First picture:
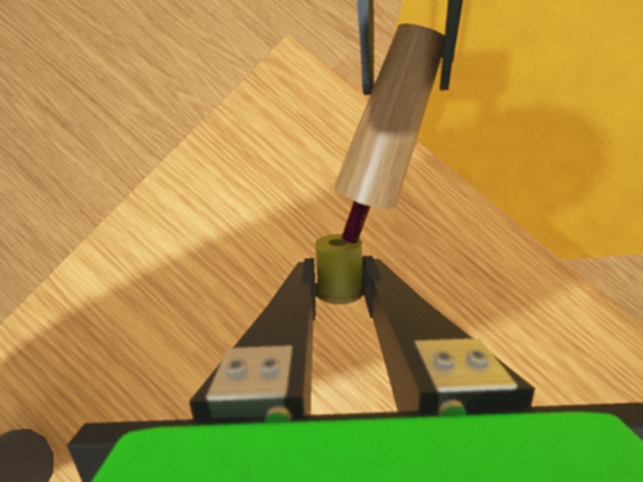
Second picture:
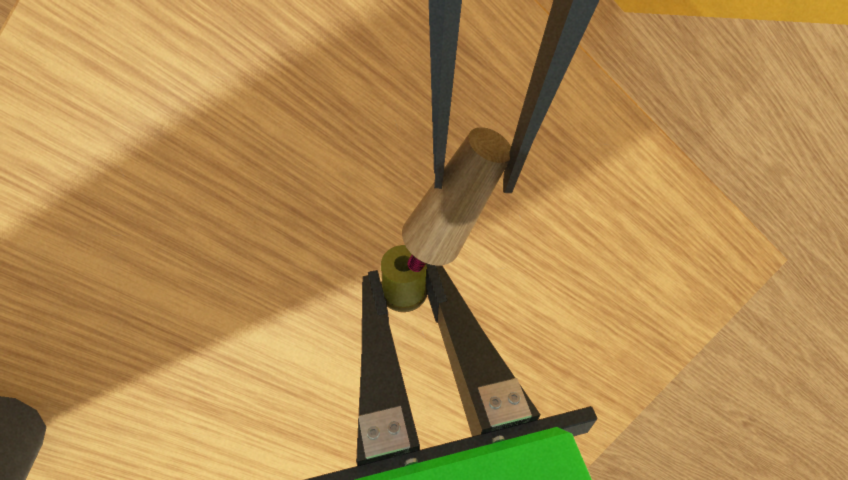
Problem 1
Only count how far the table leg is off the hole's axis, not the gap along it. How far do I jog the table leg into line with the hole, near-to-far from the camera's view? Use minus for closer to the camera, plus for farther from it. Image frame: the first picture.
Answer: +3.3 mm

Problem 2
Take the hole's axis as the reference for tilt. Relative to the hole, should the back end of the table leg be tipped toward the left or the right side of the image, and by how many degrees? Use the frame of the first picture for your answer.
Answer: Toward the left side, 18 degrees

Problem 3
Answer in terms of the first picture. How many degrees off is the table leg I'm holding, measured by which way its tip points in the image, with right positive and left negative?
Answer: -18°

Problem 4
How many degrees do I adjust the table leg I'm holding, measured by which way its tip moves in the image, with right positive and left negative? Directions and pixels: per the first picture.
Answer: 18°

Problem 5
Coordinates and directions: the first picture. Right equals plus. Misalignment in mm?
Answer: 4.7 mm

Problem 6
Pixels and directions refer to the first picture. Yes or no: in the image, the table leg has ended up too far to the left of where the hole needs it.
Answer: No

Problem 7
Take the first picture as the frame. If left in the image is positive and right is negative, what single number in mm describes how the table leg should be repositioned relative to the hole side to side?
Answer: +4.7 mm

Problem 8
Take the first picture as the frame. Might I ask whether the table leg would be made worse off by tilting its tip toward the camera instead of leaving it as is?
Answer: No

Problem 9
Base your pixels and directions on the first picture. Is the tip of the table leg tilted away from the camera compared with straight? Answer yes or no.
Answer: yes

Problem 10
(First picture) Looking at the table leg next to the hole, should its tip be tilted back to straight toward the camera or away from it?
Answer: Its tip should be tilted back toward the camera.
